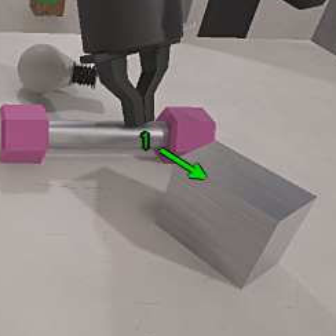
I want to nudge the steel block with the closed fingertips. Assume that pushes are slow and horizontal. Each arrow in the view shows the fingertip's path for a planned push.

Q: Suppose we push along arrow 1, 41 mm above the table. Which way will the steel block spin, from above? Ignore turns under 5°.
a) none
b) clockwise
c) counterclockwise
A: a

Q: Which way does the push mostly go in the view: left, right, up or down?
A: right
